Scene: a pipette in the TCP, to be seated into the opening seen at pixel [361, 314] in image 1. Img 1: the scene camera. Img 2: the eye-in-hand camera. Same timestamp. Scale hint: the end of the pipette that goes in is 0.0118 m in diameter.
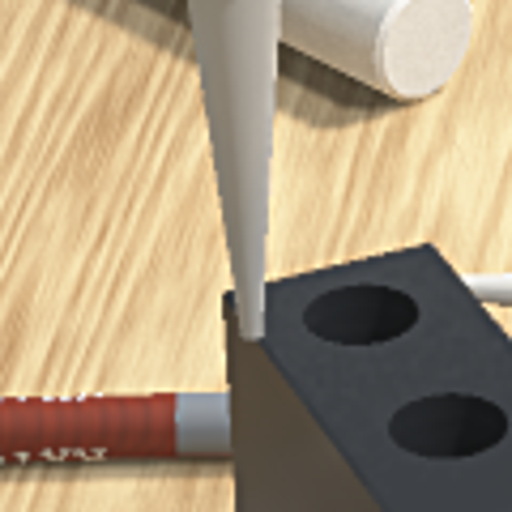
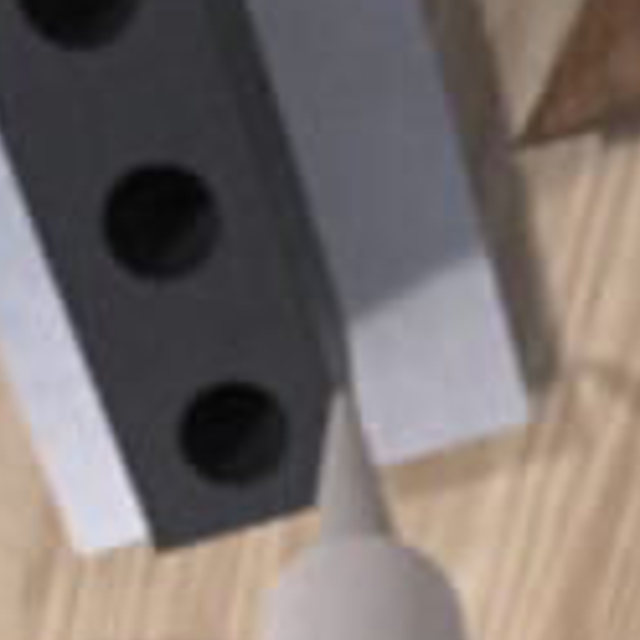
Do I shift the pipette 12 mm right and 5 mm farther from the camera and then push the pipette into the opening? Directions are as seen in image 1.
Yes. It's already straight, so go ahead.
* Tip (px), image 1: (251, 334)
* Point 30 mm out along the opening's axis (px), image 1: (349, 80)
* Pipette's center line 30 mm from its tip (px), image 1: (239, 96)
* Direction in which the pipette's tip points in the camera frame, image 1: [-0.01, 0.88, 0.48]
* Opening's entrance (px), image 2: (233, 434)
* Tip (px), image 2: (344, 401)
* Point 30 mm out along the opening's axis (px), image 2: (234, 551)
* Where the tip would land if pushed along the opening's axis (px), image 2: (343, 397)
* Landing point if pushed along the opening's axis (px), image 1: (252, 343)
